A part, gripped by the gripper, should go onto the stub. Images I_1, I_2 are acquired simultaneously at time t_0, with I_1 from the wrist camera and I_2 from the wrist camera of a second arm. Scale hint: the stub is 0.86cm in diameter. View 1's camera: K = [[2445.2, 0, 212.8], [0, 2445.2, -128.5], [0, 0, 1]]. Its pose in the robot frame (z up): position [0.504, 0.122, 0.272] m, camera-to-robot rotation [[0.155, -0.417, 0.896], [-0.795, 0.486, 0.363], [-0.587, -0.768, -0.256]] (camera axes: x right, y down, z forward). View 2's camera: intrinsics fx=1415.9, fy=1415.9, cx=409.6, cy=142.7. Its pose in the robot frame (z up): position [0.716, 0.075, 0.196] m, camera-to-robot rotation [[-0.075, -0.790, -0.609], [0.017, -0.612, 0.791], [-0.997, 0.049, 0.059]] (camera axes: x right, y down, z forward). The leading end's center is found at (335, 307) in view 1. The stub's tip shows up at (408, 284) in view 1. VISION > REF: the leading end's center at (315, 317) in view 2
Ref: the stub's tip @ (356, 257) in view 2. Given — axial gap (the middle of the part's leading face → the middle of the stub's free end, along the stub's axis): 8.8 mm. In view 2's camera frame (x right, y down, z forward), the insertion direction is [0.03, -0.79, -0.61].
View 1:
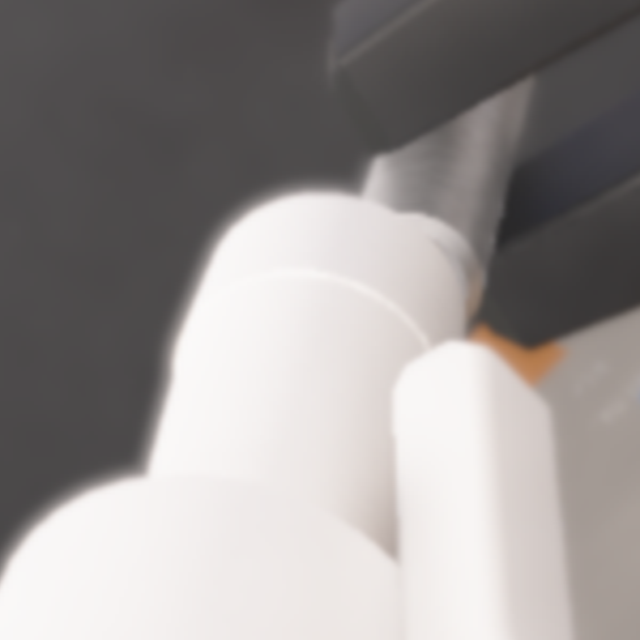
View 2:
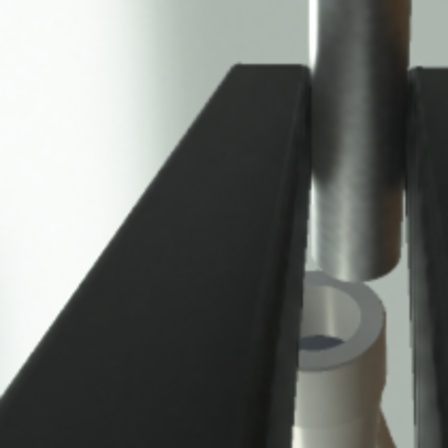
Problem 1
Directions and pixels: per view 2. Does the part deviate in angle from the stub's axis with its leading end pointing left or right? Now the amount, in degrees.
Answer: 1° left

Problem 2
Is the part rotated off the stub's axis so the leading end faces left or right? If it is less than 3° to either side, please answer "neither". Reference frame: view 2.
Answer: neither

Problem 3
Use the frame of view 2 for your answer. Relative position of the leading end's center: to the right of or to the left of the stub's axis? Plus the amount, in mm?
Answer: 4 mm left

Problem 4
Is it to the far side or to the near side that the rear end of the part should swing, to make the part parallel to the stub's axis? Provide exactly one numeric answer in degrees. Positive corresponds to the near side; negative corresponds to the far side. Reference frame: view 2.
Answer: 0

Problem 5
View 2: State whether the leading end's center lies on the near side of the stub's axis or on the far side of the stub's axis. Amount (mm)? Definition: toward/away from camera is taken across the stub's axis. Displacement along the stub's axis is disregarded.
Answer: 1 mm to the far side

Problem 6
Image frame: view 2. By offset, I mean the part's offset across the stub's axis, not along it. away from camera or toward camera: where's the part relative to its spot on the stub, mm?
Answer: away from camera, 1 mm
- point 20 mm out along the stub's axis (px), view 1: (351, 474)
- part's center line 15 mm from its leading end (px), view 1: (286, 463)
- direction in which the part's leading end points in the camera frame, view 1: [0.21, -0.35, 0.91]
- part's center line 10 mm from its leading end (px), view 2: (318, 385)
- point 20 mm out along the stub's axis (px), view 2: (354, 398)
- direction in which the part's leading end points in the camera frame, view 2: [0.01, -0.79, -0.62]
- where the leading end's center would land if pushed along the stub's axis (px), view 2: (314, 252)
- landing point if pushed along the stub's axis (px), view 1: (361, 233)
